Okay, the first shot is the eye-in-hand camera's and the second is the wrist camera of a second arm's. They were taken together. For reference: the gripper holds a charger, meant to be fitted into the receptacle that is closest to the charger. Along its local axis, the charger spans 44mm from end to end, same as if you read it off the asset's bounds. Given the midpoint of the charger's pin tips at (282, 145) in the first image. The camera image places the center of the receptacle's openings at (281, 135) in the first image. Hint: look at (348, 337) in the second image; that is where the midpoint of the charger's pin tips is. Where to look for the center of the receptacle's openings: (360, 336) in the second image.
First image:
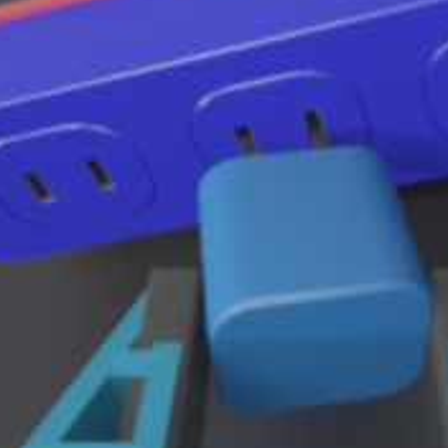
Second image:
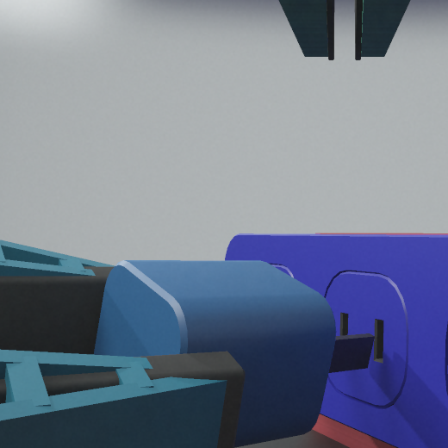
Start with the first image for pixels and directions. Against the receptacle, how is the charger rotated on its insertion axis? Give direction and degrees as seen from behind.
Clockwise 16°

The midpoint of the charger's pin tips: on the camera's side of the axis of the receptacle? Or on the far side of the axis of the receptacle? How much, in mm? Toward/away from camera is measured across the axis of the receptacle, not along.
0.1 mm to the camera's side

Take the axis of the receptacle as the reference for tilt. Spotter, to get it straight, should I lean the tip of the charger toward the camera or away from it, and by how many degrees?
Toward the camera, 3°

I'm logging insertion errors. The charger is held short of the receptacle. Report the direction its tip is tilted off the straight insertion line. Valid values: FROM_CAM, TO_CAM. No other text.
FROM_CAM

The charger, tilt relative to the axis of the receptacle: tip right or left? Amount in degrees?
9° left

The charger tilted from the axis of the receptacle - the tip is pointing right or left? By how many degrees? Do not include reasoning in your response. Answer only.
9° left
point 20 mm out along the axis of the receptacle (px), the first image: (276, 217)
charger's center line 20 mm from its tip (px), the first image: (298, 226)
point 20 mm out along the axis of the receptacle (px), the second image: (267, 341)
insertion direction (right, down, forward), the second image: [0.86, 0.06, 0.51]
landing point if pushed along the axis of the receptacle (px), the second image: (361, 336)
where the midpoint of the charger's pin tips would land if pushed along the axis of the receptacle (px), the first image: (282, 134)

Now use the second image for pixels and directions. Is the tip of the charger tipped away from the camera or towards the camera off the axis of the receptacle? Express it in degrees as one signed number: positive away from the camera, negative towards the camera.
9

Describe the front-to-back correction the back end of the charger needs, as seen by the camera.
Leaning away from the camera

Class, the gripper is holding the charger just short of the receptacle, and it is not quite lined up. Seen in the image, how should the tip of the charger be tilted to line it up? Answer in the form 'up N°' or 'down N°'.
down 2°

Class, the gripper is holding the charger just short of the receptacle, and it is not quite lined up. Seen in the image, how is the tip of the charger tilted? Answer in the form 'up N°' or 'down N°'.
up 2°
